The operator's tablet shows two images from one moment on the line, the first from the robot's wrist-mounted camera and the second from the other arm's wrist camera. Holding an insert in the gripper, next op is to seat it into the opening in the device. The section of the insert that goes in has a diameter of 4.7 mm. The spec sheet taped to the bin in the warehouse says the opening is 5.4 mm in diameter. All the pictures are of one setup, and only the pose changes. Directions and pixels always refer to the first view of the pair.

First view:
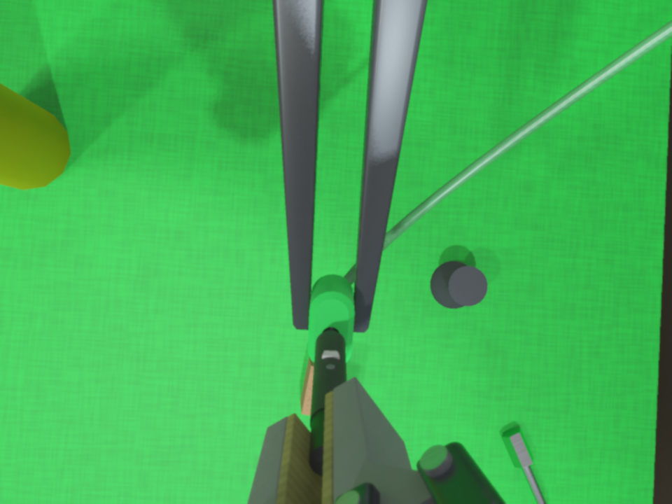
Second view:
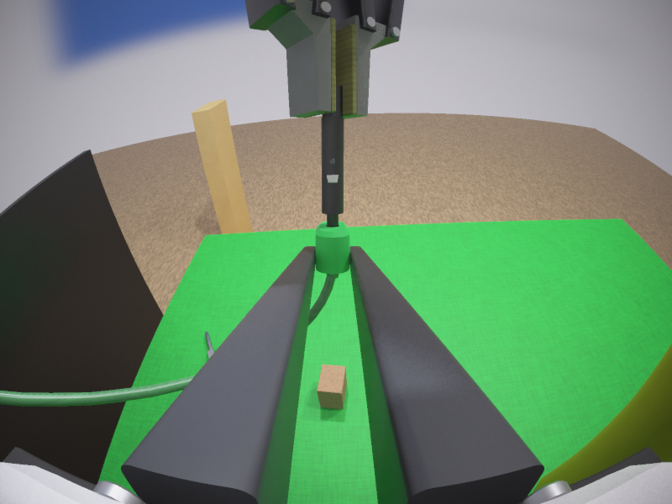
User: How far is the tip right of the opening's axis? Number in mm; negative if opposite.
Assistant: 0.0
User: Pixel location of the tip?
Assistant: [330, 335]

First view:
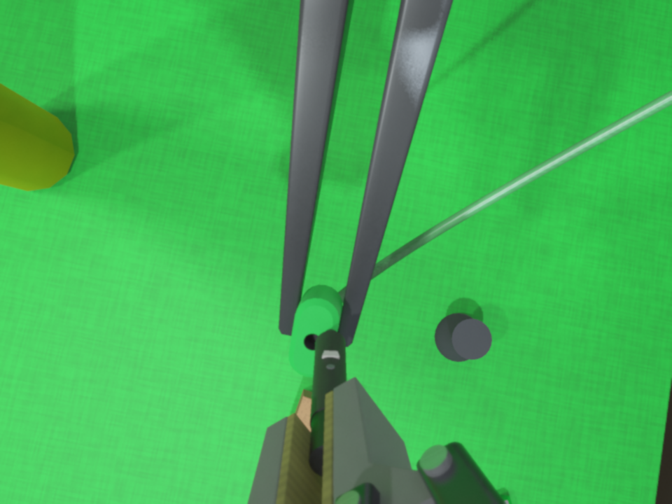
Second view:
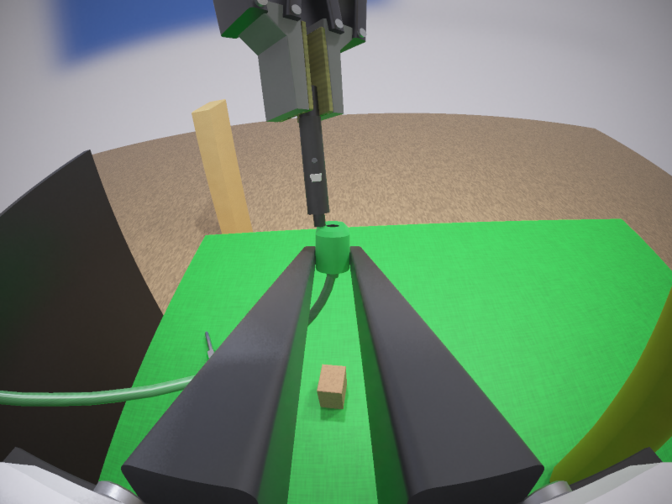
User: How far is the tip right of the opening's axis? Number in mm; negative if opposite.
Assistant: 4.8
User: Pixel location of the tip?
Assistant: [330, 335]

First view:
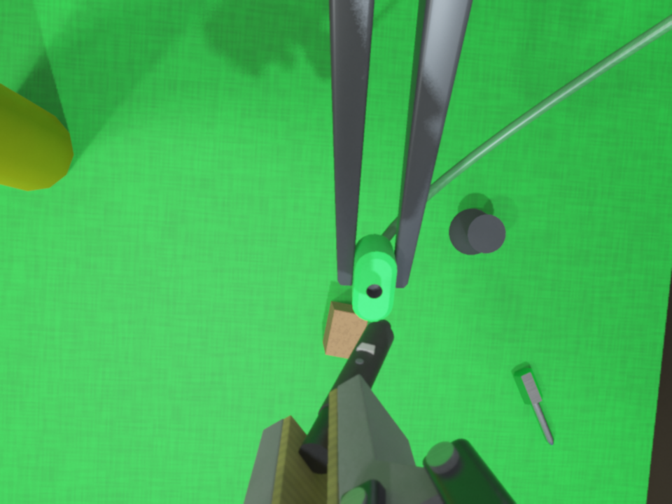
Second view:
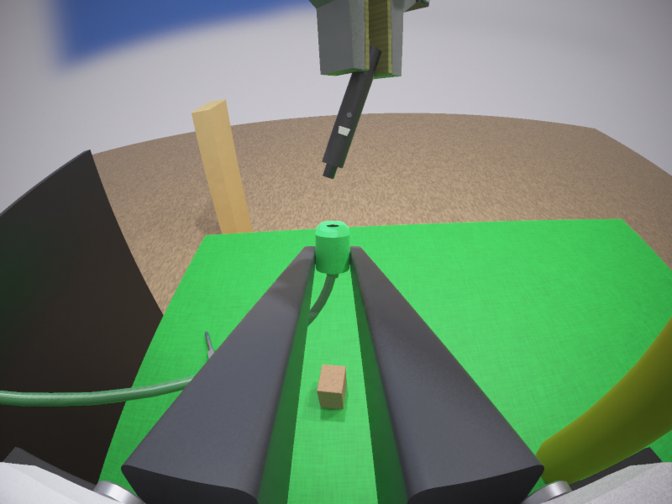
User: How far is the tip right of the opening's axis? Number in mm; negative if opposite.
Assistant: 1.7
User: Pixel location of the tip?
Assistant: [383, 325]

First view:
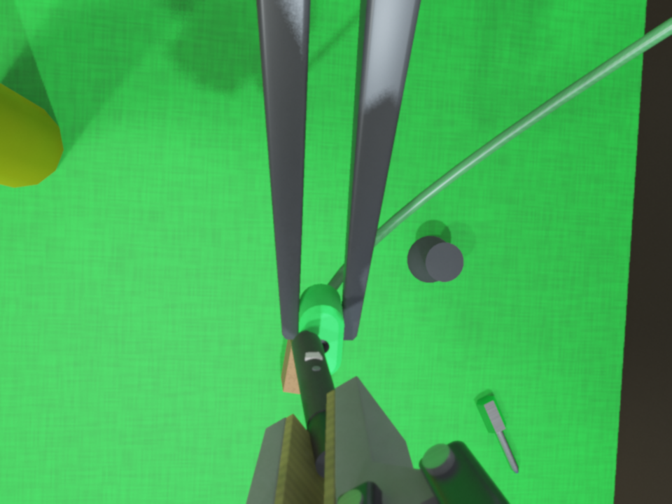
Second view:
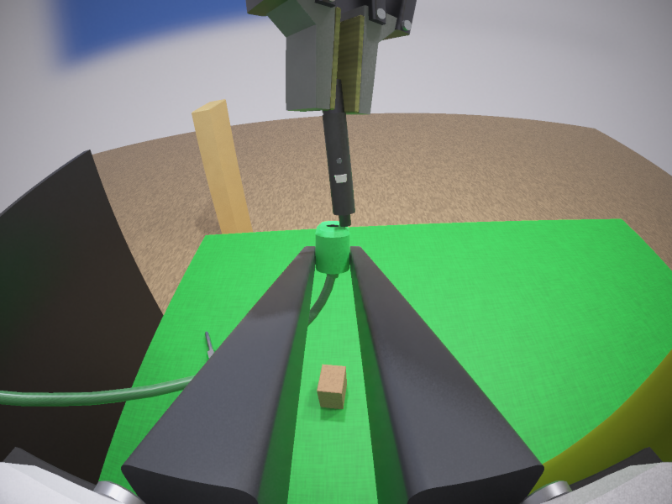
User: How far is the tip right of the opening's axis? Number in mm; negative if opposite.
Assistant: -4.7
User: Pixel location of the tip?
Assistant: [304, 336]

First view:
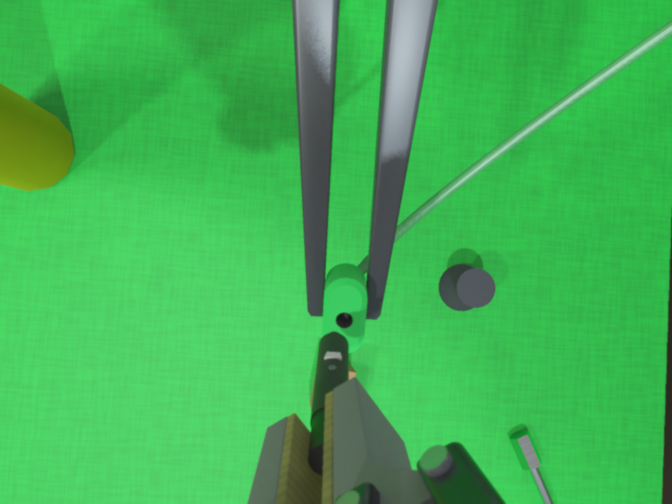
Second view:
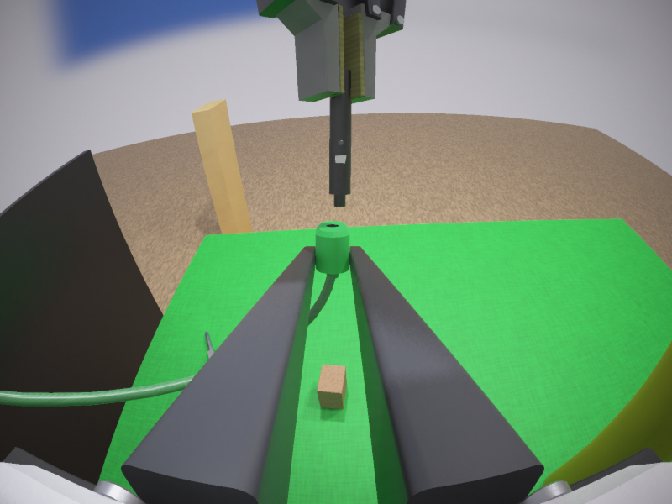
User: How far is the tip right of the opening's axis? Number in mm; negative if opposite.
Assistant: -3.0
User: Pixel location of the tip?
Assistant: [334, 338]

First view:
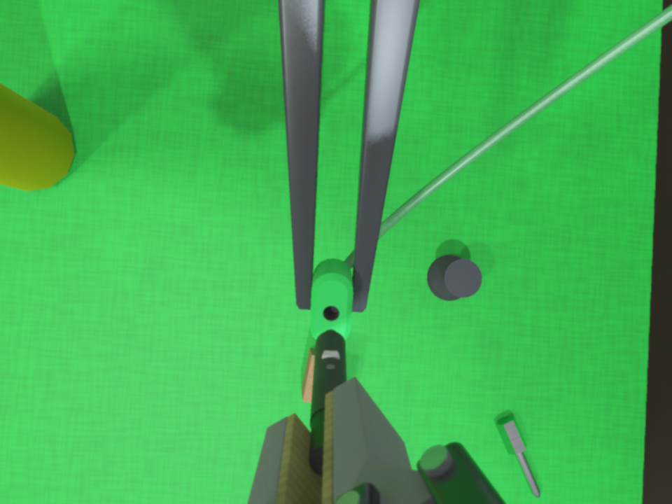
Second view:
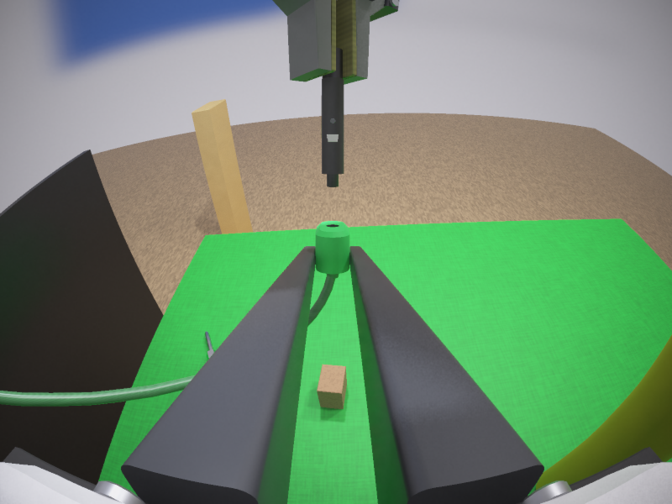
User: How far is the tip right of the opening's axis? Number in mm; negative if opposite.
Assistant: 0.0
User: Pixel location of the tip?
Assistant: [330, 335]
